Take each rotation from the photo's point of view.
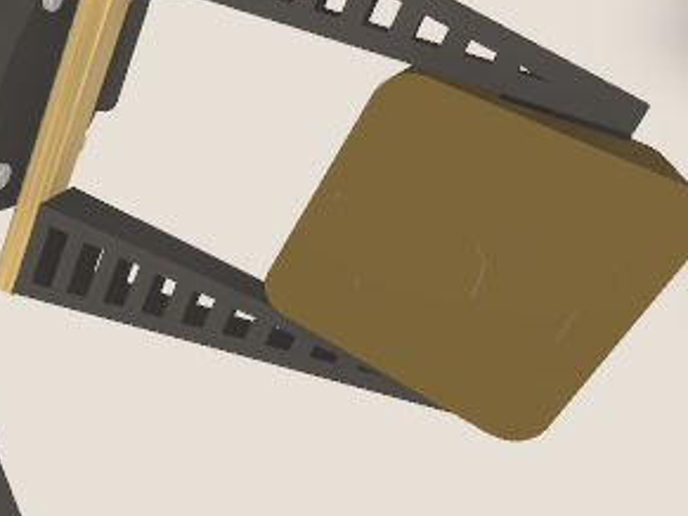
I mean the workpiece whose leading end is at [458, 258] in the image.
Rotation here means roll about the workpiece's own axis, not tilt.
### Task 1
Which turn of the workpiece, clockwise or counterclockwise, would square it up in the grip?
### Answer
counterclockwise
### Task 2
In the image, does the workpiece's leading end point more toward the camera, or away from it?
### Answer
toward
